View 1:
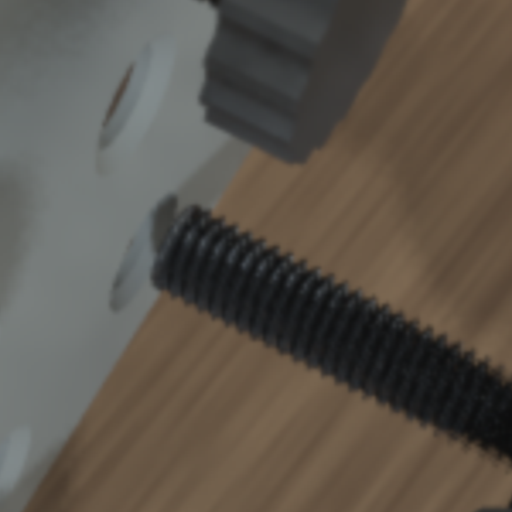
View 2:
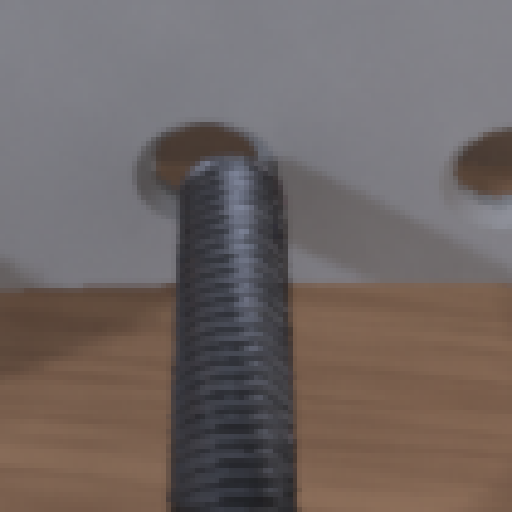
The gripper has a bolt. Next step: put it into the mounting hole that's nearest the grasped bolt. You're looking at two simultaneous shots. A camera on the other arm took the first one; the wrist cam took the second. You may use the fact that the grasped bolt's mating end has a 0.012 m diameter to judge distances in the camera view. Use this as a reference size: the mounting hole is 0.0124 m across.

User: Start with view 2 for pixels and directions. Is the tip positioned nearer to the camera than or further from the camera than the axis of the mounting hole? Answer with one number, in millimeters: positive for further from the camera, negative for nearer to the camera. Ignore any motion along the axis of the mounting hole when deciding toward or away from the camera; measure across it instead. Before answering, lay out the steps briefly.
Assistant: View 2: tip at (231, 191), mounting hole at (206, 176)
View 1: tip at (173, 244), mounting hole at (143, 253)
Let g be the gap along the axis, d the offset away from view 2's camera, and s the offset to the right in view 2
s ≈ 2.8 mm
In view 2 it looks 1.8 mm out along the axis: 0.68 g + 0.74 d - 0.01 s = 1.8
In view 1 it looks 2.8 mm out along the axis: 0.97 g + 0.22 d + 0.09 s = 2.8
Solving: g = 2.6 mm, d = 0.1 mm
Final answer: 0.1
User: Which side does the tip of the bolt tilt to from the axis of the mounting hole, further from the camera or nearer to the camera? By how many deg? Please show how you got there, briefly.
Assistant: Tip at (231, 191)
30 mm back along its center line: (232, 403)
If it were straight, that would be at (237, 409)
The difference has a component of 5.1 px nearer to the camera
At about 6.11 px/mm, that's 5.1 / 6.11 = 0.8 mm
Its back end leans asin(0.8 / 30) = 2° that way, so its tip points further from the camera
Final answer: Further, 2°
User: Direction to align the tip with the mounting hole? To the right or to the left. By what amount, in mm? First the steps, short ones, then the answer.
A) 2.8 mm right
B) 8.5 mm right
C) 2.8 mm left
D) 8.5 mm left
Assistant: Tip at (231, 191), mounting hole at (206, 176)
Gap along the axis ≈ 2.6 mm
Pushed straight in, it lands at (231, 176)
Its miss has a component of 25.1 px to the right
Scale that way ≈ 8.87 px/mm
Offset = 25.1 / 8.87 = 2.8 mm
Final answer: C
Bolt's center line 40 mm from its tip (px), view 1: (462, 396)
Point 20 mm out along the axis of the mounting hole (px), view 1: (286, 327)
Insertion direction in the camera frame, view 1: [-0.87, -0.47, 0.16]
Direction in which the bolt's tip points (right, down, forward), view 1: [-0.86, -0.48, 0.19]
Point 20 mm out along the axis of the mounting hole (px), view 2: (207, 308)
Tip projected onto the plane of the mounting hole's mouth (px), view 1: (155, 235)
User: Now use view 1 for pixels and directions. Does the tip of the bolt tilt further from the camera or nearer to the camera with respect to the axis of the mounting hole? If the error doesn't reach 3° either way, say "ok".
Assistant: ok
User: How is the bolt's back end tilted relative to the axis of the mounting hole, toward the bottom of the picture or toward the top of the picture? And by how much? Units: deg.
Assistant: 0°
